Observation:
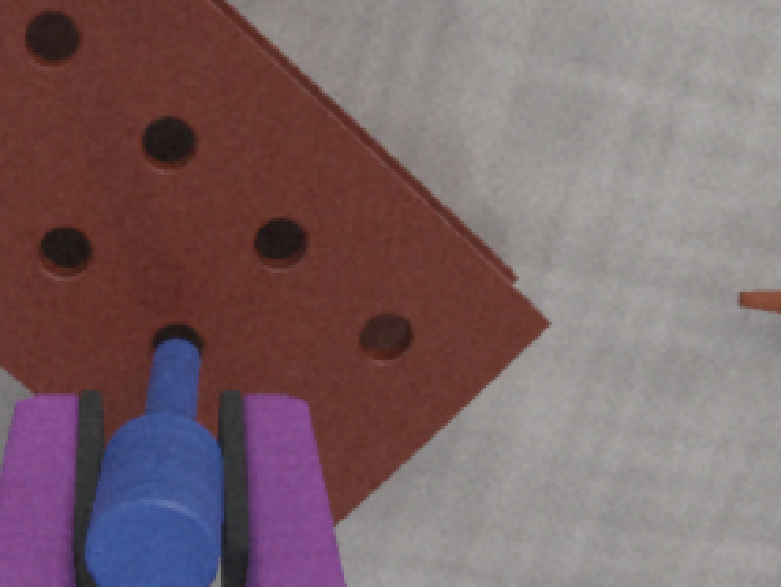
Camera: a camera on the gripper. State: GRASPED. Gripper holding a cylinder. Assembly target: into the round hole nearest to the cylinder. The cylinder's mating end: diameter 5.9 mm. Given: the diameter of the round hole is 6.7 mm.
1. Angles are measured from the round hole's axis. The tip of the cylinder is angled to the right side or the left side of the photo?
It is angled to the right side.

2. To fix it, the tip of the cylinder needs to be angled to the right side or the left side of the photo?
It needs to be angled to the left side.

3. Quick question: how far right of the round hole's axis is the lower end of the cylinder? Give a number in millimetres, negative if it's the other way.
0.0

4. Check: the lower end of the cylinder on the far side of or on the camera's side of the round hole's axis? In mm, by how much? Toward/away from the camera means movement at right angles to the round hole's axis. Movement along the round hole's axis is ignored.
camera's side, 0.3 mm
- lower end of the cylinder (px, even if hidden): [176, 359]
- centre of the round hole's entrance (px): [176, 348]
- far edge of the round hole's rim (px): [177, 372]
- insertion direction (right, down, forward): [0.00, -0.25, 0.97]
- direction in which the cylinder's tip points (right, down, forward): [0.06, -0.24, 0.97]
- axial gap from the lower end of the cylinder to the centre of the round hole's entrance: 3.9 mm
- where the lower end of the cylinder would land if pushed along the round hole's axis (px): [176, 346]
